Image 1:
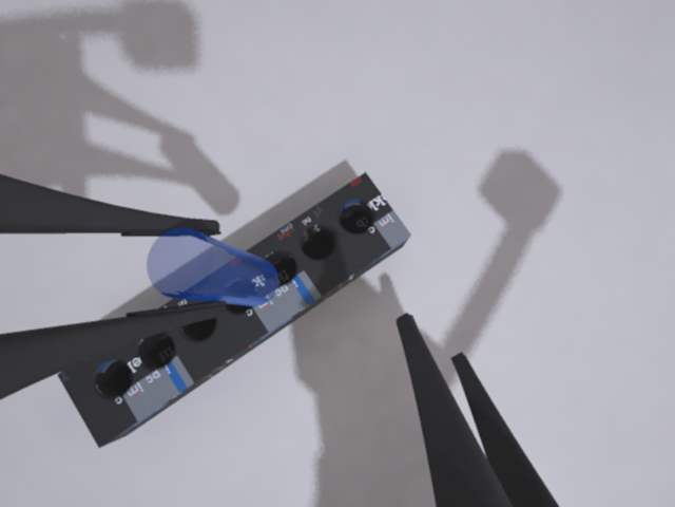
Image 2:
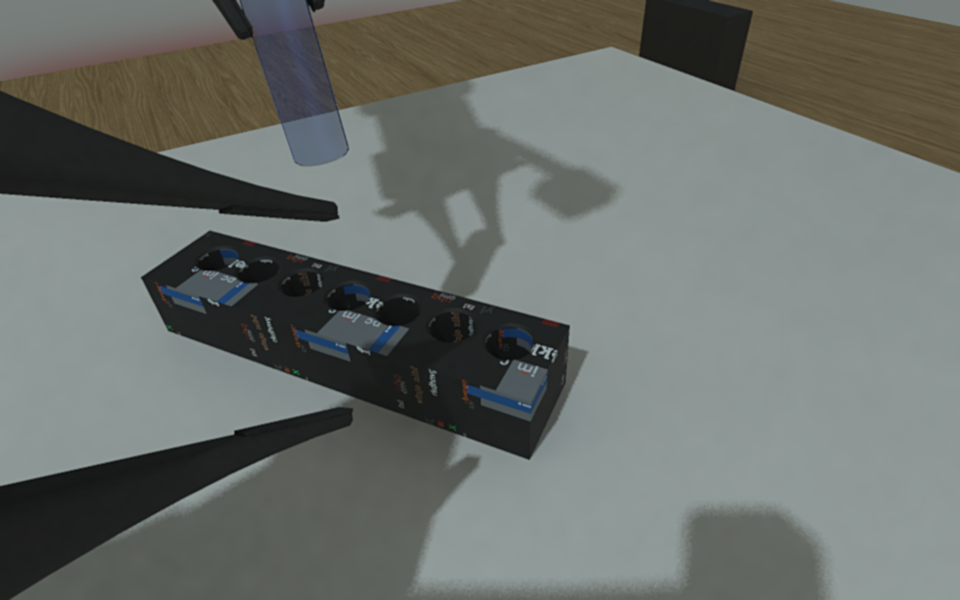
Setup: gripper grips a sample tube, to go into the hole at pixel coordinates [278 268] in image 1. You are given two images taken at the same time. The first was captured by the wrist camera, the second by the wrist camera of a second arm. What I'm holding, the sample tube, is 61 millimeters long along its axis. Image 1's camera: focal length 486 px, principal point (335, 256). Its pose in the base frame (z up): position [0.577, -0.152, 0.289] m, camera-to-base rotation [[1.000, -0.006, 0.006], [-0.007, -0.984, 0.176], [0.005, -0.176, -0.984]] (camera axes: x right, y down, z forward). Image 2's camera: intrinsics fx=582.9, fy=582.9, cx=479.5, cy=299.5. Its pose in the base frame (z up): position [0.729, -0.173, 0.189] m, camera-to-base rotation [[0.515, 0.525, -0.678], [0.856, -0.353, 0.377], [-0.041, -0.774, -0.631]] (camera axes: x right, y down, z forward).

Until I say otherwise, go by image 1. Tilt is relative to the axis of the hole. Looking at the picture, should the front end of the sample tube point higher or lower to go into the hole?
lower
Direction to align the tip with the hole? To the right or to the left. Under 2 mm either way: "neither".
neither
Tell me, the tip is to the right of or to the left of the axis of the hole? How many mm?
0.1 mm left
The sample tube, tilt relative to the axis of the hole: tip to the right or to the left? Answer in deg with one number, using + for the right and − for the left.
9
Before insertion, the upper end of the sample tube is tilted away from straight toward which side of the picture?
Left
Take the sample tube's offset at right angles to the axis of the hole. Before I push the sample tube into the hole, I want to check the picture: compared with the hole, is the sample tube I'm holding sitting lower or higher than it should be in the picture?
lower
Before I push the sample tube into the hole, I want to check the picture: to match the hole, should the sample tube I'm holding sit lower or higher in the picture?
higher
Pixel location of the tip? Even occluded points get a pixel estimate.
(256, 282)
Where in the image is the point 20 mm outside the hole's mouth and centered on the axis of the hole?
(274, 261)
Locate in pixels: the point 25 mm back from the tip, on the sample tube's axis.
(231, 275)
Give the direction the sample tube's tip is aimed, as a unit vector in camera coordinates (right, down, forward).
[0.16, 0.13, 0.98]
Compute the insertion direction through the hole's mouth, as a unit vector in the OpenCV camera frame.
[-0.01, 0.18, 0.98]
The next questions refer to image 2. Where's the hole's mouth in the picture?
(397, 309)
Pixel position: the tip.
(322, 157)
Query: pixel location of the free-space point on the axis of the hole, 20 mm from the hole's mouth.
(391, 270)
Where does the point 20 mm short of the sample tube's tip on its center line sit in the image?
(303, 95)
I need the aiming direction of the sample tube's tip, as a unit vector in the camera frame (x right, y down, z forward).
[0.16, 0.84, 0.53]
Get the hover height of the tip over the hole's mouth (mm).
73.0
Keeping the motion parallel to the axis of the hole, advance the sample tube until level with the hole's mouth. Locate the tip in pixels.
(360, 323)
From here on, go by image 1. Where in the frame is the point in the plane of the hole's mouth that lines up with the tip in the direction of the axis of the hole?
(277, 299)
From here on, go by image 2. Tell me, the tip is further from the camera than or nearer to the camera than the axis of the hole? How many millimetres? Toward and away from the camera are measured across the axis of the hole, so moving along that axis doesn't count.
4.4 mm nearer
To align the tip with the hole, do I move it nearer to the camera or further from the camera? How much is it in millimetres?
4.4 mm further
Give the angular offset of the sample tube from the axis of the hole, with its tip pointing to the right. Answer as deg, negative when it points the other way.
5
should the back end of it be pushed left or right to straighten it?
right
